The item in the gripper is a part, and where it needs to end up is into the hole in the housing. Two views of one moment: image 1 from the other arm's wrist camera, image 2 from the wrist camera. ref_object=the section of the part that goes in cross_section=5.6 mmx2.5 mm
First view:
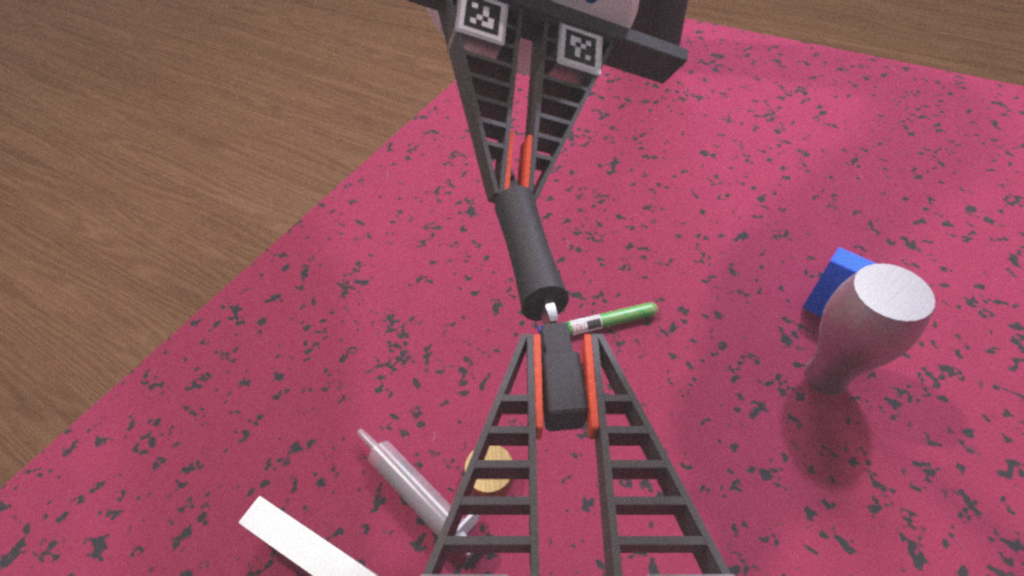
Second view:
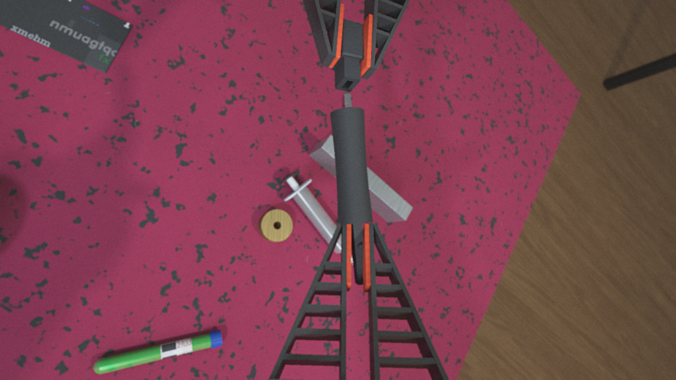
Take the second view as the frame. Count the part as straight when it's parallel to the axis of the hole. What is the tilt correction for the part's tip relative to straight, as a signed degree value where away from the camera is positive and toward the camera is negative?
+9°
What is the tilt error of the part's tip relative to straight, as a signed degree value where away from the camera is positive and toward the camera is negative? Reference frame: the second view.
-9°
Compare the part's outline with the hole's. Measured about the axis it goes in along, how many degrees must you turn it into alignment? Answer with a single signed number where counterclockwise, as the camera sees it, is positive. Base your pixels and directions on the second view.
-12 degrees
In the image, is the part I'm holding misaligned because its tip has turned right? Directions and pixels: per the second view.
No
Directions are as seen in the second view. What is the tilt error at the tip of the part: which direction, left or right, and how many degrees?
Left, 3°
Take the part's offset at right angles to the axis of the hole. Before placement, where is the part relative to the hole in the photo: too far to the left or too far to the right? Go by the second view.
It's too far to the left.
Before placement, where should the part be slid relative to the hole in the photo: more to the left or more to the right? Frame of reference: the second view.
It should be slid more to the right.
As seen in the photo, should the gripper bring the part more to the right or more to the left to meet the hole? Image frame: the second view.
It should bring it more to the right.
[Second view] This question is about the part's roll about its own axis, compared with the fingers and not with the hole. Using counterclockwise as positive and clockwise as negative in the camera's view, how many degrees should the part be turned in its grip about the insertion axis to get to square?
+8°
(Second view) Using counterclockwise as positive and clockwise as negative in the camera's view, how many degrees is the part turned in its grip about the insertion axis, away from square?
-8°
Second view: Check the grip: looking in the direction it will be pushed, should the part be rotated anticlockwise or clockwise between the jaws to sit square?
It should be rotated anticlockwise between the jaws.
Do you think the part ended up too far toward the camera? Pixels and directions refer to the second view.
No
